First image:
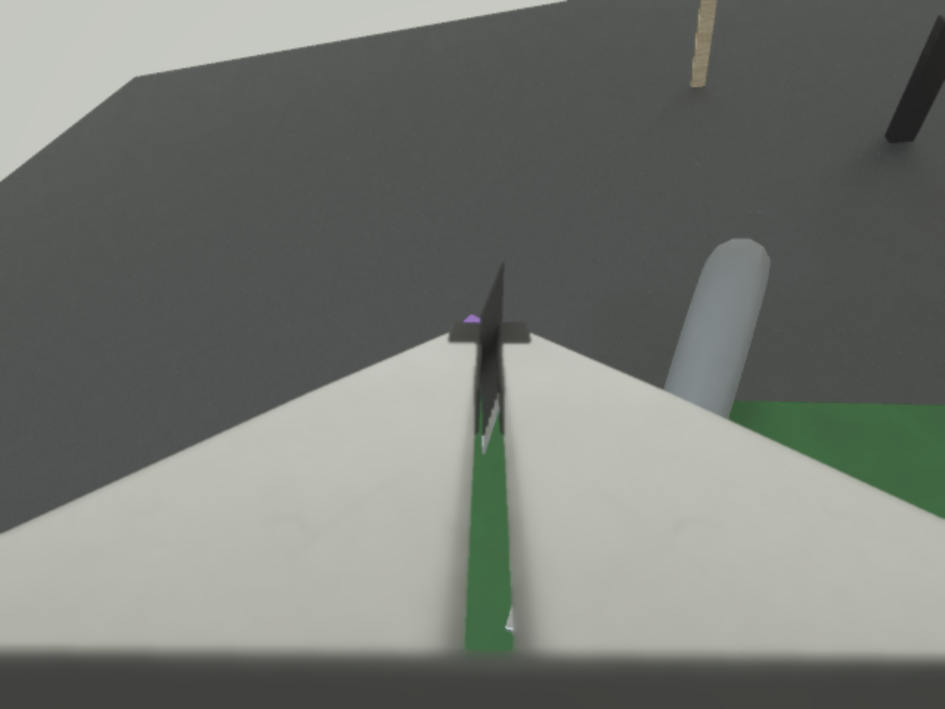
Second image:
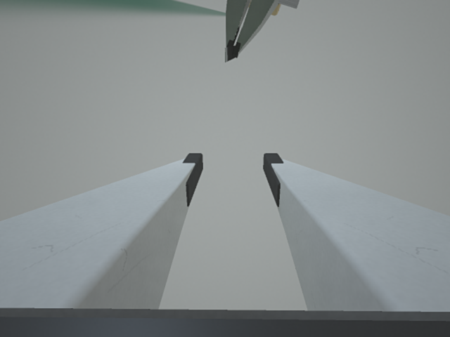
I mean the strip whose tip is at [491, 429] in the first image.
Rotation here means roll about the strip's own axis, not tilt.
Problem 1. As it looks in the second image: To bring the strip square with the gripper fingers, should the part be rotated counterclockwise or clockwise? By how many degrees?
clockwise, 16°
